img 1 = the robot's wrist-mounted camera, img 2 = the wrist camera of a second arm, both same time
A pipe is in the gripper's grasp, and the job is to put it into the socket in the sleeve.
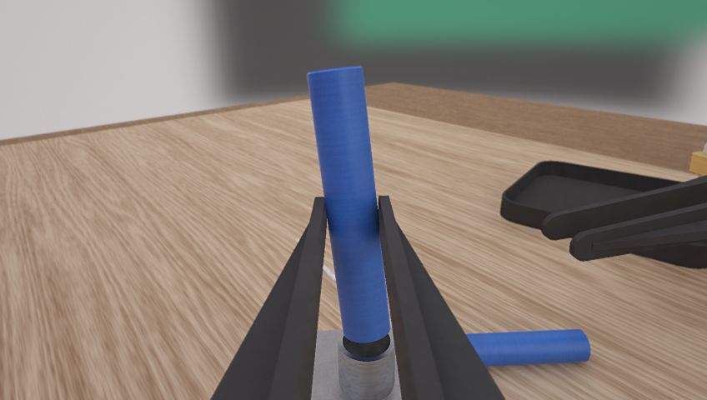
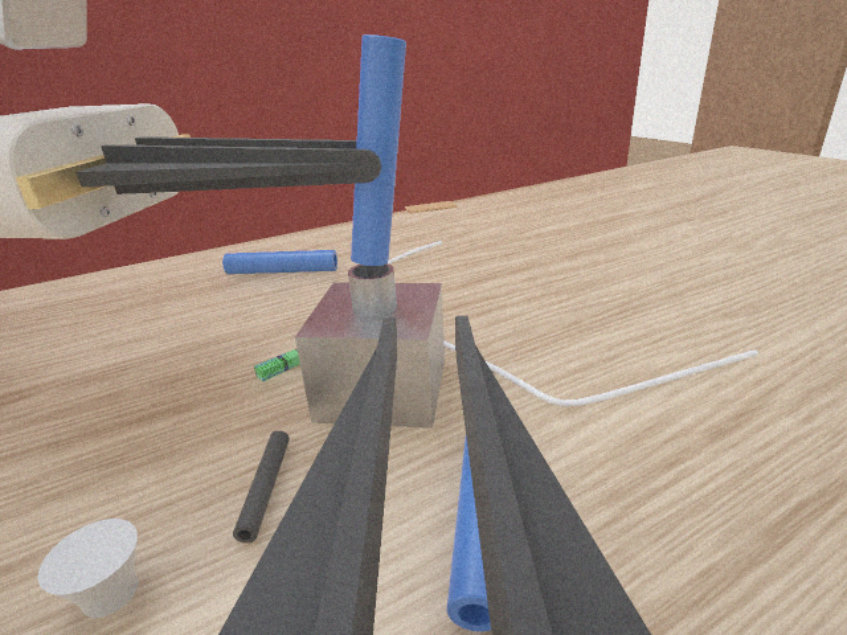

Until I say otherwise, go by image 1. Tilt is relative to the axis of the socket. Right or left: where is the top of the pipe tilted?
left
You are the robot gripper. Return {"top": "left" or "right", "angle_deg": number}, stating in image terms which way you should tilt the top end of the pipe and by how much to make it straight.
{"top": "right", "angle_deg": 6}
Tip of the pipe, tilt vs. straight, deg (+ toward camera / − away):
8°
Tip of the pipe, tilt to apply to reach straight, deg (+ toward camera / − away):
-8°
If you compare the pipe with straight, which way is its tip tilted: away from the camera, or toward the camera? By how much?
Toward the camera, 8 degrees
